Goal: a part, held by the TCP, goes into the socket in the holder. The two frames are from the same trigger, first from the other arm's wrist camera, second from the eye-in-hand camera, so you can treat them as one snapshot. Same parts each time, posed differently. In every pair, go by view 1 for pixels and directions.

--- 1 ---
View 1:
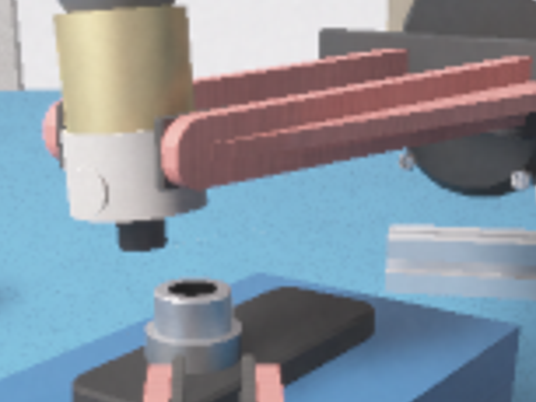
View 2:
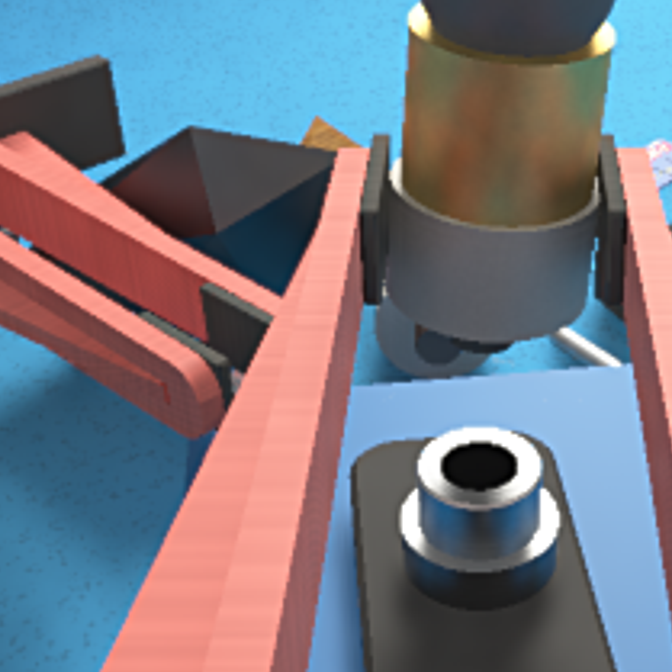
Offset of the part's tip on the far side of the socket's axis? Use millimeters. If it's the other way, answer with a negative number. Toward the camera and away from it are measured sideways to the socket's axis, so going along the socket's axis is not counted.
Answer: -8.0
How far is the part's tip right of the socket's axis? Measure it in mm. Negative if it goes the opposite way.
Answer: -9.3
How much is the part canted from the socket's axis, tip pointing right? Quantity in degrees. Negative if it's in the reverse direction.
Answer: +3
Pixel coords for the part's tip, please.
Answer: x=143, y=246
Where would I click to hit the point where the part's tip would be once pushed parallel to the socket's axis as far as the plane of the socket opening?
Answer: x=145, y=302

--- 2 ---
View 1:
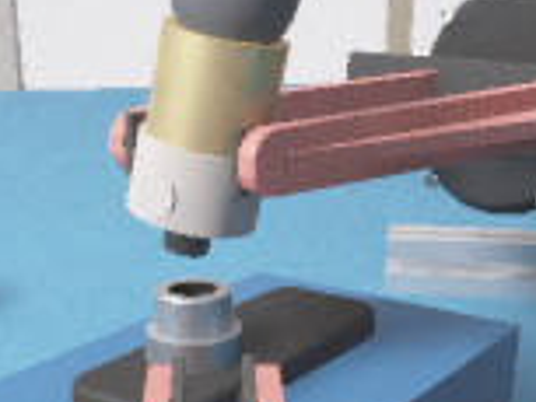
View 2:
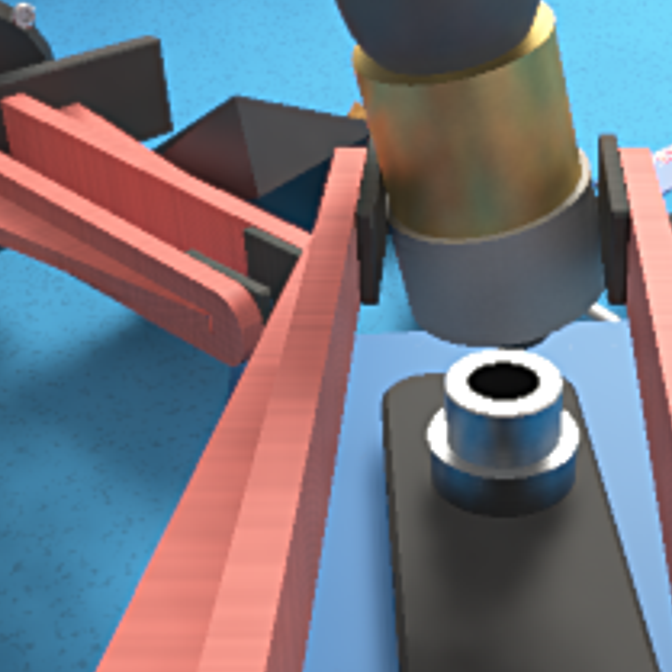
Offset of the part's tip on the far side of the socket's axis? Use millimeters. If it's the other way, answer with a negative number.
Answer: +1.4
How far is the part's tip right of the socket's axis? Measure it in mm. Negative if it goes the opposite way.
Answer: -1.3
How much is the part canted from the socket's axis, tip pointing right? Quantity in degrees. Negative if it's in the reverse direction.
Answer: -12
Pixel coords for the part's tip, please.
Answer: x=185, y=249
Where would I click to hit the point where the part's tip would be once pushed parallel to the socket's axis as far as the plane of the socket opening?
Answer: x=186, y=286

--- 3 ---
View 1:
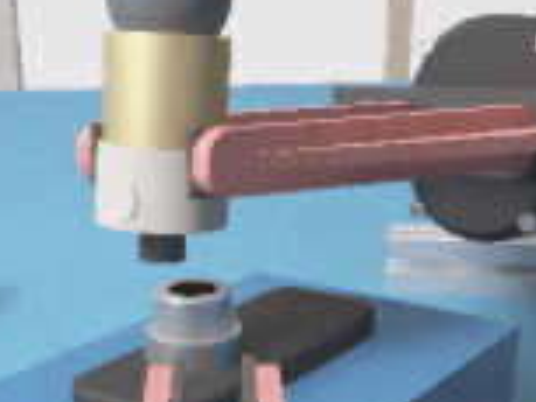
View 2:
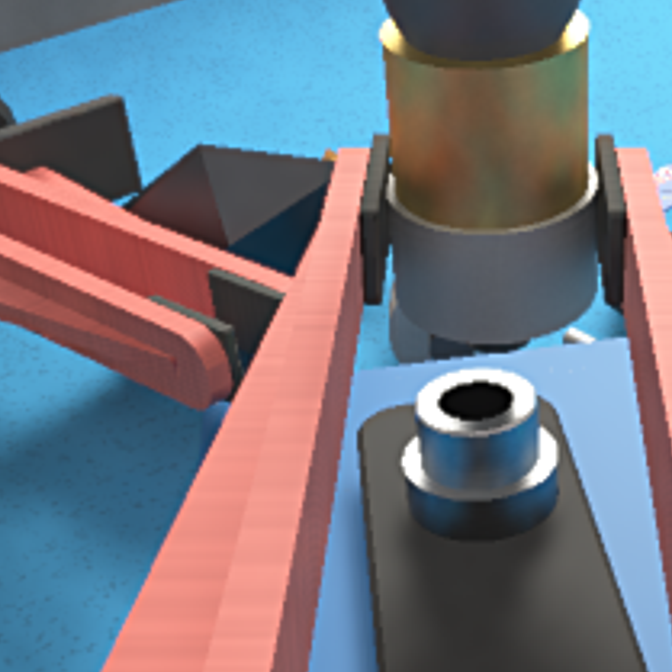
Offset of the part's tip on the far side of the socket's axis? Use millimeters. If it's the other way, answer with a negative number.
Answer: -1.0
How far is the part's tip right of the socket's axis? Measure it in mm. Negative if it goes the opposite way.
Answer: -6.0
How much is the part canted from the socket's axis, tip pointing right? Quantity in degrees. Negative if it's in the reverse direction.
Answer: -3
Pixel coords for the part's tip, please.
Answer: x=161, y=259
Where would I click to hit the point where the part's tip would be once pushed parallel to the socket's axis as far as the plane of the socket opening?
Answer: x=162, y=290
